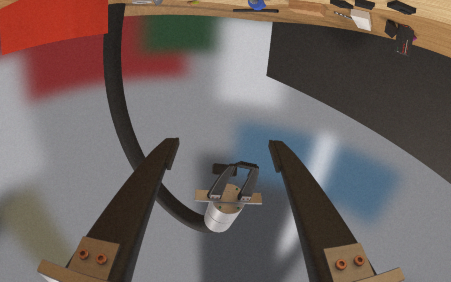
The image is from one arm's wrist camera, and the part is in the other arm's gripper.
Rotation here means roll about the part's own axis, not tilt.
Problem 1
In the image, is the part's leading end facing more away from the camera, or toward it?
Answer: toward
